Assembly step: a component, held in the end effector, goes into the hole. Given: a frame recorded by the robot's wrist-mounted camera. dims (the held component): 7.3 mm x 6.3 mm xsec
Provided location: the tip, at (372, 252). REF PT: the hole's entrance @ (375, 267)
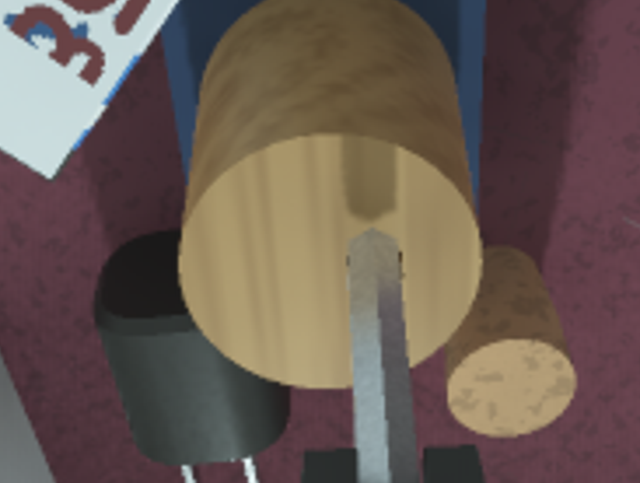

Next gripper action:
Shift the component 0.0044 m further from the camera. Then slide it straight in.

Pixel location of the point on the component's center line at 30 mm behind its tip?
(382, 409)

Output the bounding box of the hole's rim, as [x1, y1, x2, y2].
[346, 241, 403, 292]

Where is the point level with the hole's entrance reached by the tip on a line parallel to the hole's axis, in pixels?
(371, 239)
